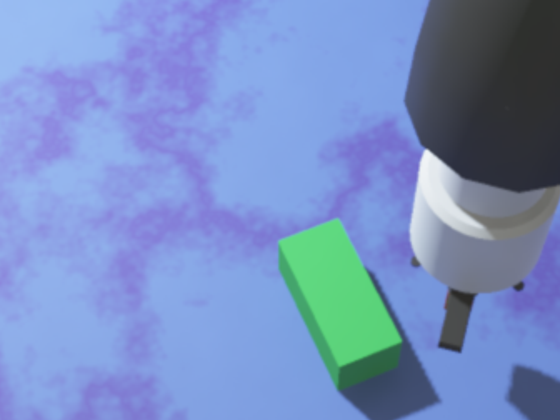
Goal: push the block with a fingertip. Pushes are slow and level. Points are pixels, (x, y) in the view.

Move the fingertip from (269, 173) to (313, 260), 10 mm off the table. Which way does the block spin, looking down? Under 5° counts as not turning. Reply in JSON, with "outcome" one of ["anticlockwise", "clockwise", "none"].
{"outcome": "none"}
